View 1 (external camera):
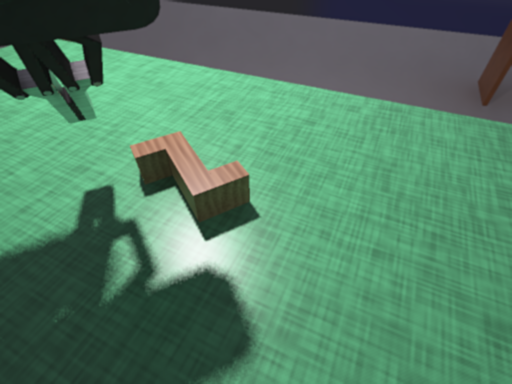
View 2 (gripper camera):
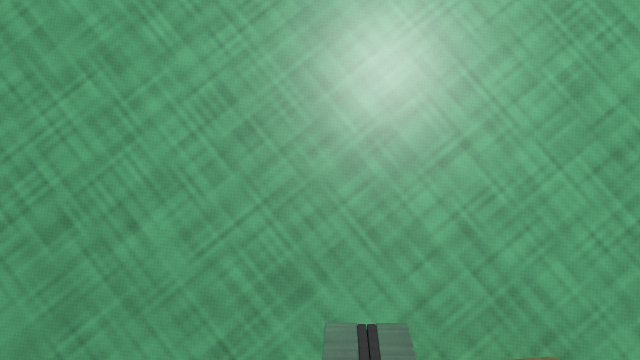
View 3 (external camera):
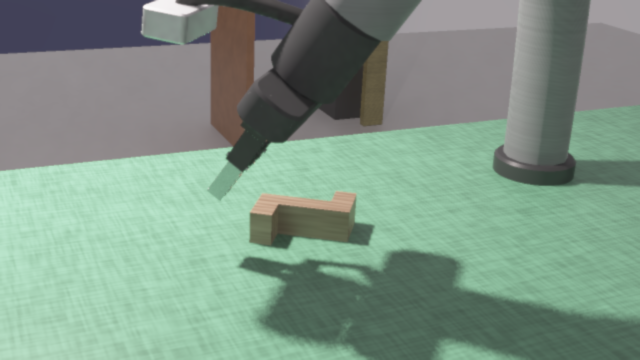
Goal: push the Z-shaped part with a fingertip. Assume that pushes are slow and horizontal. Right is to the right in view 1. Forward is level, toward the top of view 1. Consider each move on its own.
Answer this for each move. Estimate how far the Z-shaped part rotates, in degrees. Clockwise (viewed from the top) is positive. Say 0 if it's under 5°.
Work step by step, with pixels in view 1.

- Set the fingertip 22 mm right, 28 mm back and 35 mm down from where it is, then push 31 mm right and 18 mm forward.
Center of mass: (188, 173)
Path: (111, 168) to (154, 155)
Looking along the push, its line passes 29 mm left of the center of mass.
Pushing on the left turns it clockwise.
Answer: 17

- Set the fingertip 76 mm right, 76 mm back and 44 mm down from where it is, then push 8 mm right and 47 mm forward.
Center of mass: (188, 173)
Path: (166, 220) to (188, 177)
The line of the push goes through the center of mass.
The fingertip meets that side 51° from head-on, so it slides along it, and the force ends up right of the center of mass.
That turns it counterclockwise.
Answer: -21

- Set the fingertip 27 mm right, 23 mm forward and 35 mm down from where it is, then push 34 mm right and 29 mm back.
Center of mass: (188, 173)
Path: (135, 134) to (164, 152)
The line of the push goes through the center of mass.
That leaves almost no lever to turn it.
Answer: 0

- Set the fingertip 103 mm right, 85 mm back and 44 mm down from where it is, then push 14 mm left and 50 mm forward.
Center of mass: (188, 173)
Path: (201, 229) to (192, 181)
Looking along the push, its line passes 2 mm right of the center of mass.
That leaves almost no lever to turn it.
Answer: 0

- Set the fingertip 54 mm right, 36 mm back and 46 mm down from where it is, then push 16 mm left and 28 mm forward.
Center of mass: (188, 173)
Path: (151, 185) to (141, 163)
Looking along the push, its line passes 32 mm left of the center of mass.
Pushing on the left turns it clockwise.
Answer: 13

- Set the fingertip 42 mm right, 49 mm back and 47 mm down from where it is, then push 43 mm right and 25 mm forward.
Center of mass: (188, 173)
Path: (132, 197) to (191, 177)
The line of the push goes through the center of mass.
That leaves almost no lever to turn it.
Answer: 0
